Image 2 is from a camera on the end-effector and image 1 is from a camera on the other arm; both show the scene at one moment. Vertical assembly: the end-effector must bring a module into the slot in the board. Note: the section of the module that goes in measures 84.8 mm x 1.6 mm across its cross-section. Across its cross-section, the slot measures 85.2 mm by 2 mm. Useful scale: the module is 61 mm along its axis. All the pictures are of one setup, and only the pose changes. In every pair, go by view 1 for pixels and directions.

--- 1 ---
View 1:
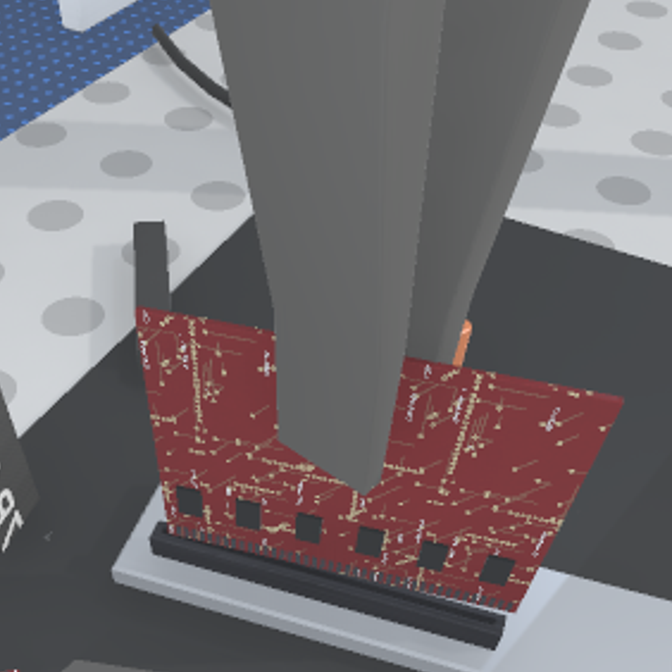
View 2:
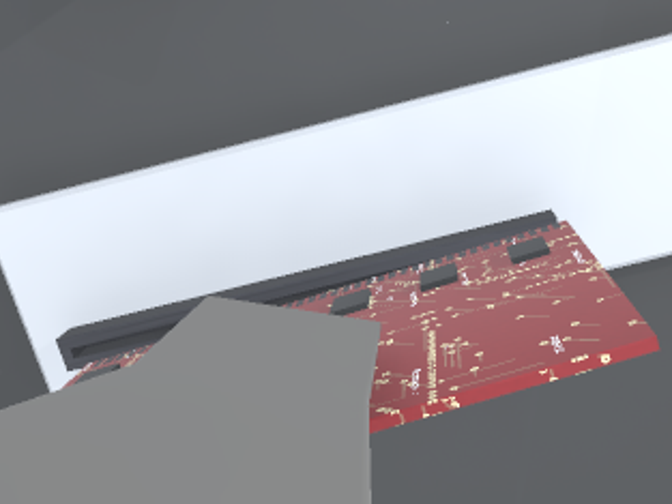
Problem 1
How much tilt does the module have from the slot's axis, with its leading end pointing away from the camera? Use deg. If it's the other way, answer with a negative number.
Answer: 0
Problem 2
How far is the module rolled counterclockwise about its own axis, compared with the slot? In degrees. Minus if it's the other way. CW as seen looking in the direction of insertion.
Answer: +3
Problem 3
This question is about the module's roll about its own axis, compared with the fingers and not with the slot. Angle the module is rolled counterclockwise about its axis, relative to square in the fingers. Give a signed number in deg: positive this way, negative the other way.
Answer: +26
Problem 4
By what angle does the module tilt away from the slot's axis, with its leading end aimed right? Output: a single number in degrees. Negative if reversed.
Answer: 0
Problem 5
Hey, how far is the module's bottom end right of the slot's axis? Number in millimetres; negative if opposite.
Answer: +3.4

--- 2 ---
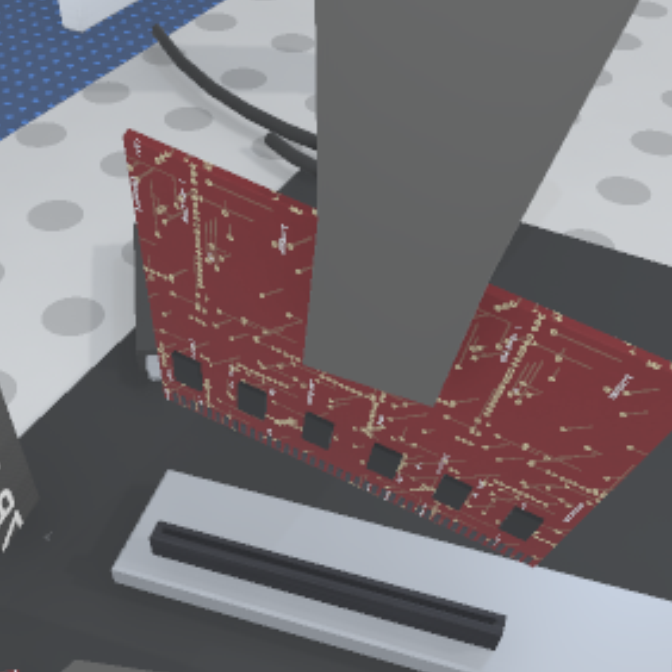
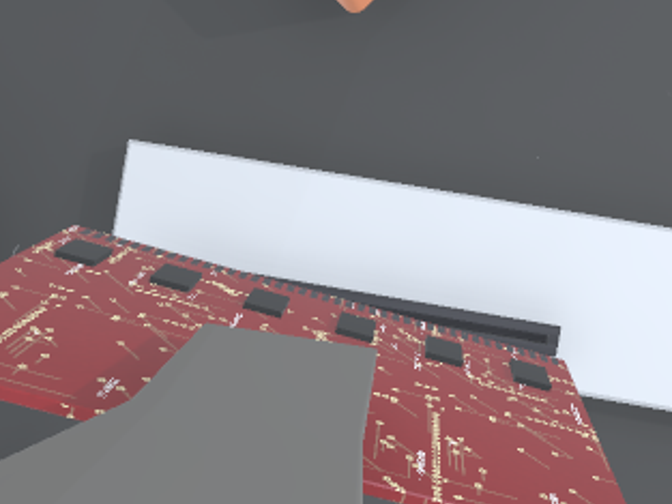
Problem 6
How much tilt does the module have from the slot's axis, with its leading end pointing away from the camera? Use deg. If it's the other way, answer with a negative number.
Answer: +16
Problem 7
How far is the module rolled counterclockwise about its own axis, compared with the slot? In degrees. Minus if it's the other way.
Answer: -7
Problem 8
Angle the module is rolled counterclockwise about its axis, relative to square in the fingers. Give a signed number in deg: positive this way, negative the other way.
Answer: -7
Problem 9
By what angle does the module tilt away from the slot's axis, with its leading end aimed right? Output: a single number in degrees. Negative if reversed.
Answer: -4
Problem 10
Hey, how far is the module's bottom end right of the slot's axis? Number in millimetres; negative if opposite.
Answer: +2.6

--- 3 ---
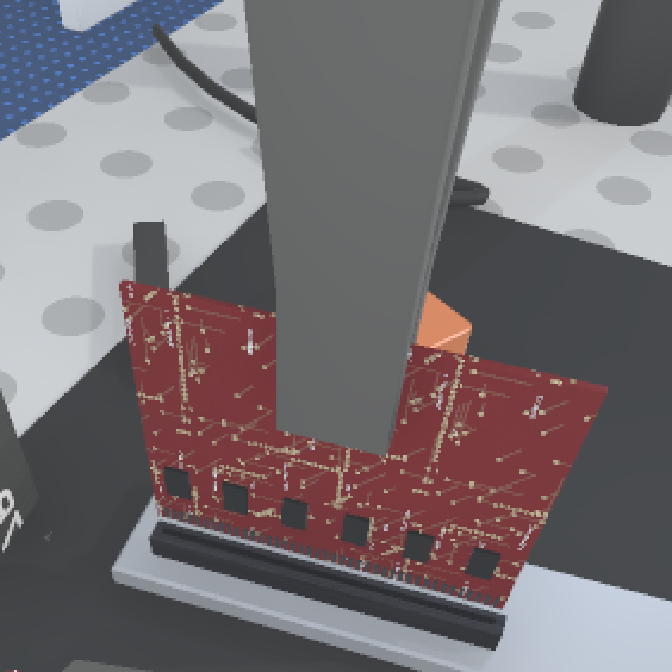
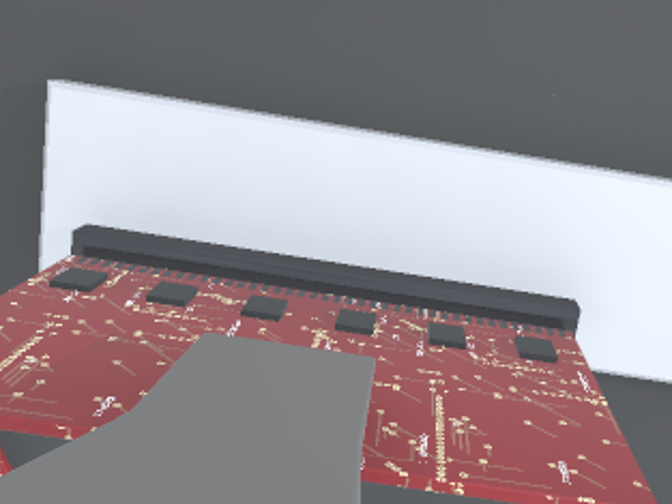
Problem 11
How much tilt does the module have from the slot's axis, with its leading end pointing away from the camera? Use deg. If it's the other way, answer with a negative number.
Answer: 0
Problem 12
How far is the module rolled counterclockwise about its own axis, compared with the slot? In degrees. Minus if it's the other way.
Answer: 0
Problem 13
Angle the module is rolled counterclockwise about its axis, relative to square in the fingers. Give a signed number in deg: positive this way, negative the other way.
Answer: 0
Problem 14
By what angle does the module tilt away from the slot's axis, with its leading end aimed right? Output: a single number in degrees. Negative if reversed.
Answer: 0
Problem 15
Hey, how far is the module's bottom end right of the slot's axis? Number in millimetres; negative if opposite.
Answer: 0.0

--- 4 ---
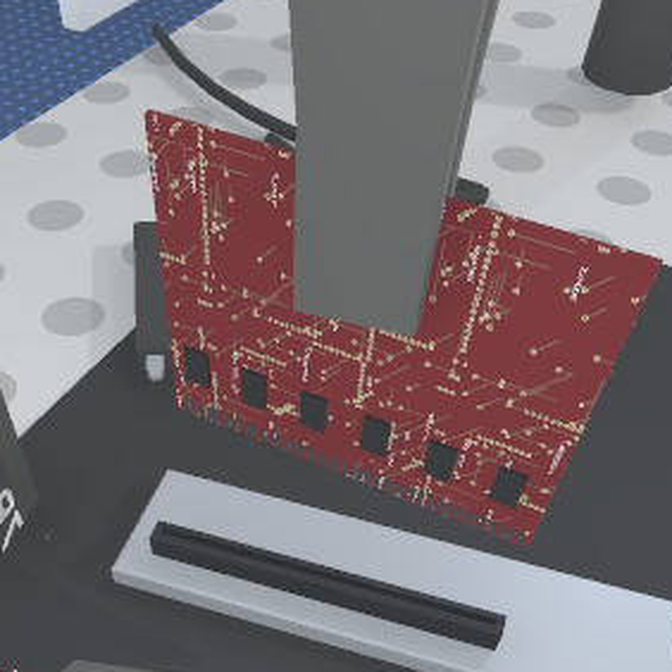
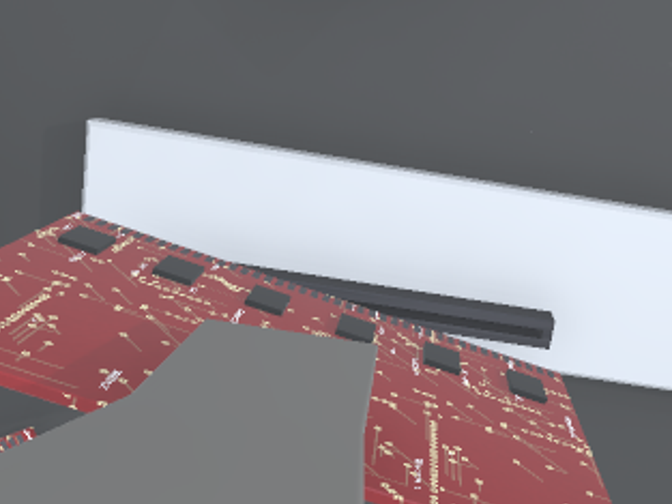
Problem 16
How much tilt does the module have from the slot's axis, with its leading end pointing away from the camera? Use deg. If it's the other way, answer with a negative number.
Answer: 0
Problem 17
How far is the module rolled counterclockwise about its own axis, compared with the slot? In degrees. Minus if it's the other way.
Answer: -10
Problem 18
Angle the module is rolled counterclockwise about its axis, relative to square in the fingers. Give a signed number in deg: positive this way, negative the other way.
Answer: -10
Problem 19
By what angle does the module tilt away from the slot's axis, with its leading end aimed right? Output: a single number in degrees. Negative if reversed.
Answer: 0
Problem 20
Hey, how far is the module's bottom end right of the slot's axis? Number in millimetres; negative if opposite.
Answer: +1.7
